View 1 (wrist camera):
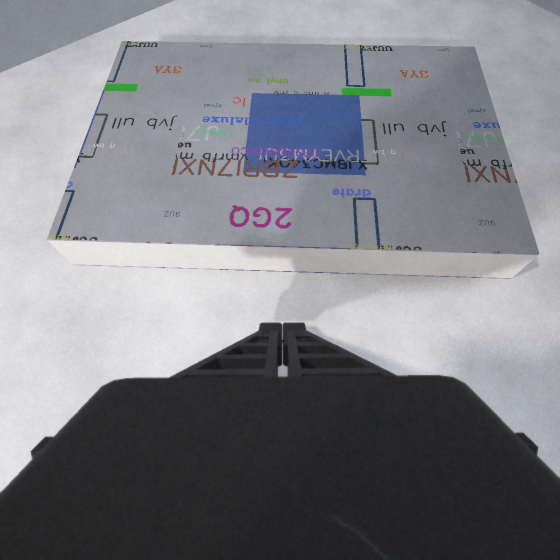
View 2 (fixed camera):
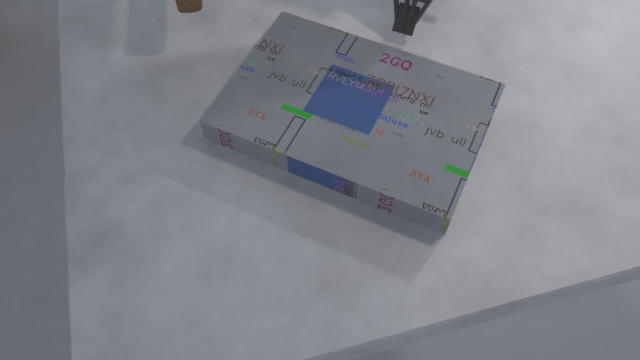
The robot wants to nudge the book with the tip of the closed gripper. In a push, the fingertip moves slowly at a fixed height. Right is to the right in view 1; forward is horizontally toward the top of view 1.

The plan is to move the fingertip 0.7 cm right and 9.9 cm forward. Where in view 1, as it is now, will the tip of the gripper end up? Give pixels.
(293, 158)

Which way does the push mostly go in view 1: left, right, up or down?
up

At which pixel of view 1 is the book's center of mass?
(292, 145)

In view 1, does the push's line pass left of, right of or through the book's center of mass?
Through it

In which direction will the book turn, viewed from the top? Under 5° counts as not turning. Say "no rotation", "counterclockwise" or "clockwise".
no rotation
